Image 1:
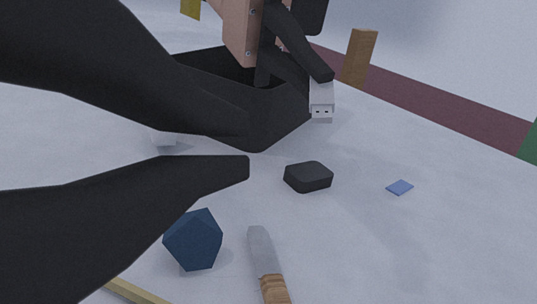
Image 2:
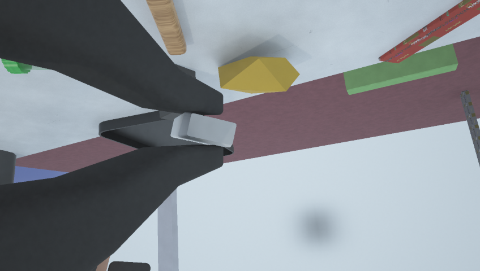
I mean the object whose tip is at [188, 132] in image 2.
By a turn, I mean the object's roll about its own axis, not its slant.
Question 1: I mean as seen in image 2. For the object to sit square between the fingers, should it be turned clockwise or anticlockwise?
Anticlockwise
